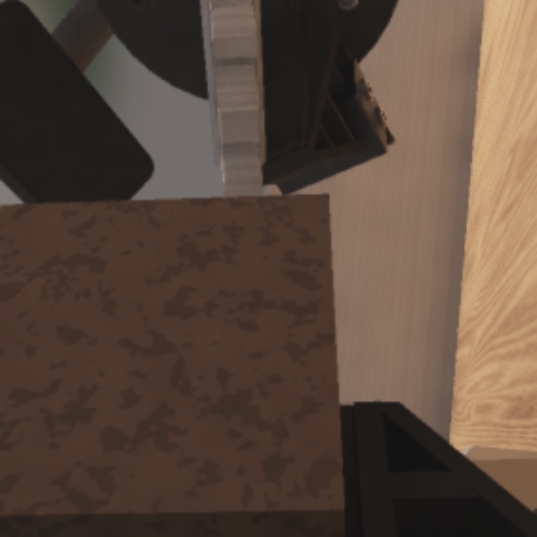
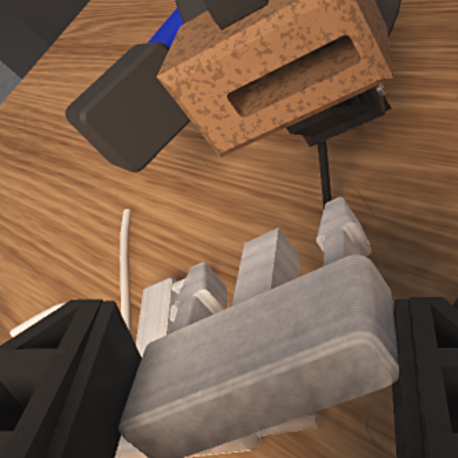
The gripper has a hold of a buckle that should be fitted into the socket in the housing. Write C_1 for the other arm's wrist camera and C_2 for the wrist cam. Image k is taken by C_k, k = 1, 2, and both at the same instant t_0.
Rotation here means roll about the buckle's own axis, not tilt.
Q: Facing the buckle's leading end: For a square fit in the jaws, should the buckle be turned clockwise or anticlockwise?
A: Anticlockwise
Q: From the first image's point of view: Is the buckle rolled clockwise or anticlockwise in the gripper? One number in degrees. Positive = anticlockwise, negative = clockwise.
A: -28
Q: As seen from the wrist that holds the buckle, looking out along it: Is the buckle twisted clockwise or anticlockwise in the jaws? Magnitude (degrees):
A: 28 degrees anticlockwise
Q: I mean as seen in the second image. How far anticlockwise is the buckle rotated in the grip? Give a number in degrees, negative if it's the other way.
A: 28
